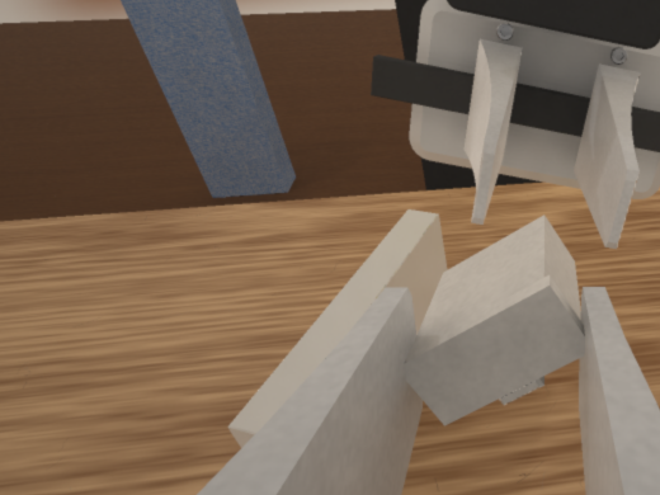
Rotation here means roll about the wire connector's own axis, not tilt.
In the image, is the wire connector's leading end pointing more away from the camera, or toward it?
Away
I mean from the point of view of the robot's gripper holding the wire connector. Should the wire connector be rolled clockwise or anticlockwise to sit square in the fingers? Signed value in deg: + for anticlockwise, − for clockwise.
-31
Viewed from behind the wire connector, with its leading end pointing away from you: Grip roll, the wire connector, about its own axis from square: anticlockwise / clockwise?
Anticlockwise
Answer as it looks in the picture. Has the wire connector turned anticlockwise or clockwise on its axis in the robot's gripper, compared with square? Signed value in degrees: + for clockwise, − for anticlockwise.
-31
